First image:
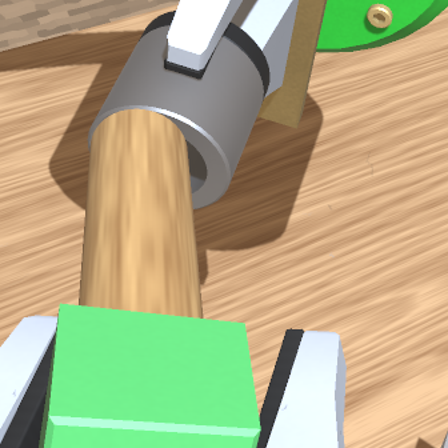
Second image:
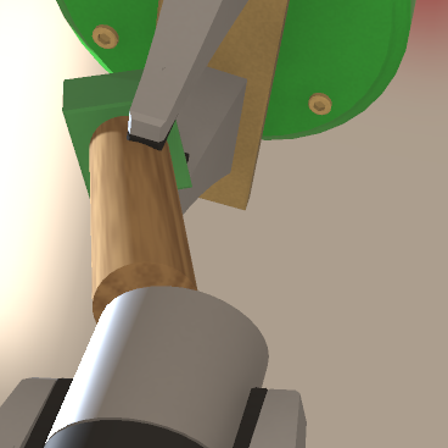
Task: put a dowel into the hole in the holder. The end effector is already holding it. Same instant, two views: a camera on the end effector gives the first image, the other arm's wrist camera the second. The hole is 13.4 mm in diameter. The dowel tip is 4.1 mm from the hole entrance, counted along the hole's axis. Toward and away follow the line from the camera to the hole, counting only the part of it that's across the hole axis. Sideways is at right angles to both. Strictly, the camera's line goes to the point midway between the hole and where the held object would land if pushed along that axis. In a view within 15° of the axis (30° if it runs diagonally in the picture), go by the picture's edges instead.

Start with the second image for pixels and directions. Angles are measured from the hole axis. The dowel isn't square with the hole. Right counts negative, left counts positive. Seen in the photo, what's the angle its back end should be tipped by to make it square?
-12.2°
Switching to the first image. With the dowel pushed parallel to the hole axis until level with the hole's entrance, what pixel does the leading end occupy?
(149, 131)
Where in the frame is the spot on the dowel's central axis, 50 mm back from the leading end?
(142, 348)
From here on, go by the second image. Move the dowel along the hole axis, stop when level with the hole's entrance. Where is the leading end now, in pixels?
(137, 331)
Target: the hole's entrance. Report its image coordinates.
(186, 342)
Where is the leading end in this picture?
(147, 307)
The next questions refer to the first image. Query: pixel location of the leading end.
(139, 150)
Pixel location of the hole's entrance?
(159, 162)
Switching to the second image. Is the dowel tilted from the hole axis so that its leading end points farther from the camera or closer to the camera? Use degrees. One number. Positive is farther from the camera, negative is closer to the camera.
-23.8
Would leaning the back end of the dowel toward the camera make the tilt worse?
No
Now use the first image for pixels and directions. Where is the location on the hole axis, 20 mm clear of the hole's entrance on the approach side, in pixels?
(111, 262)
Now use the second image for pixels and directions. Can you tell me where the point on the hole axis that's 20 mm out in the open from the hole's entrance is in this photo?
(224, 233)
